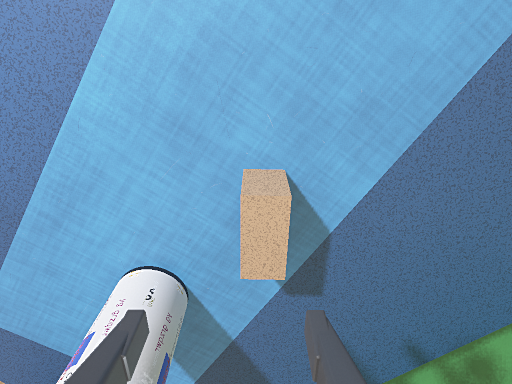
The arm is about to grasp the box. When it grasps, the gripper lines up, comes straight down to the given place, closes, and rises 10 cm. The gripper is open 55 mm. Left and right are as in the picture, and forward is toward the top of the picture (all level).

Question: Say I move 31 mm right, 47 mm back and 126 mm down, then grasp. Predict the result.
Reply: A finger hits the box on the way in.

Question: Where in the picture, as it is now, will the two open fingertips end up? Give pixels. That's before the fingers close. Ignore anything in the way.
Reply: (246, 239) and (316, 239)

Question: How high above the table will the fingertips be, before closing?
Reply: 17 mm
